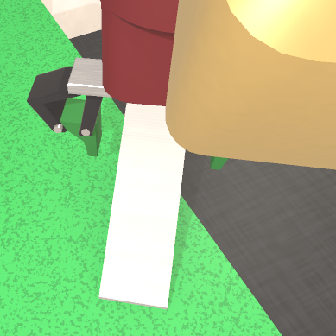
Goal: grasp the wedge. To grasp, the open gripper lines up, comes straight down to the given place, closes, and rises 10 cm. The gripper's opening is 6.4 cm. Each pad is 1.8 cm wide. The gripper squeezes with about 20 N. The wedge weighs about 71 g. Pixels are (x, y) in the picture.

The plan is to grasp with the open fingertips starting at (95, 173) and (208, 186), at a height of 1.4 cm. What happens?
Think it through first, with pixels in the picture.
Way in: clear.
The fingers overlap it by 2.0 cm from their tips.
Width at the pads: 3.3 cm
Once gripped, the pads press on it head-on.
Weight: about 71 g
Center of mass: (147, 184), 0.4 cm horizontally from the middle of where it's gripped
The pads can hold that.
Answer: It's held firmly, and lifts cleanly.
